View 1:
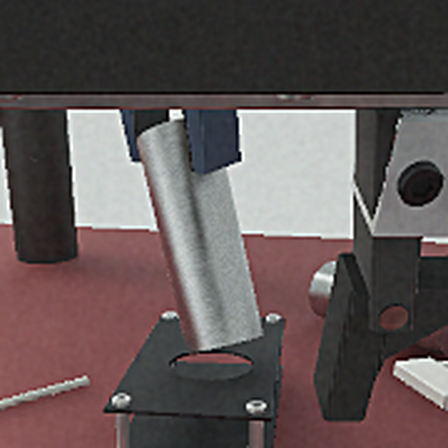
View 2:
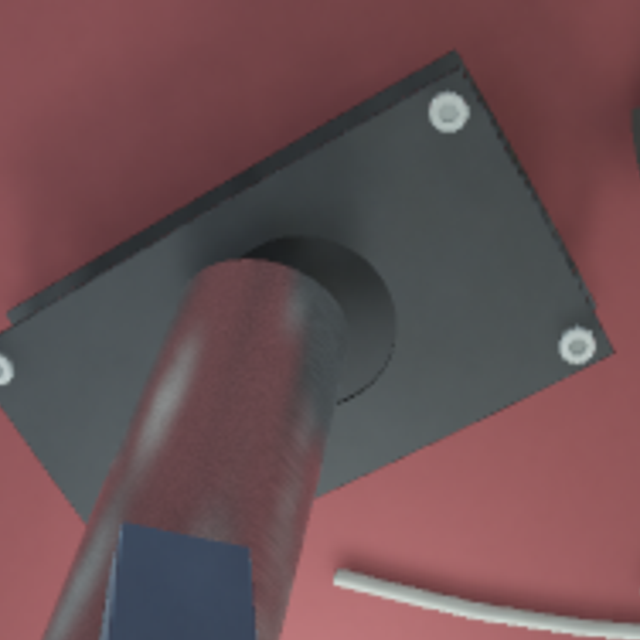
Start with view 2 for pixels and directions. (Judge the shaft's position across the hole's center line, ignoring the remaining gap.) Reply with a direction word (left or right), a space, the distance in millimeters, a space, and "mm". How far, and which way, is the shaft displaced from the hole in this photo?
left 6.8 mm
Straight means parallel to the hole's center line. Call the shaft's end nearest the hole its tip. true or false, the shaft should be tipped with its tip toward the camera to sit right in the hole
false
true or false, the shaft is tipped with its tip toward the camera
true
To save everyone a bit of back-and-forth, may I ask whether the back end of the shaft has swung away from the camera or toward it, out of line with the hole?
Away
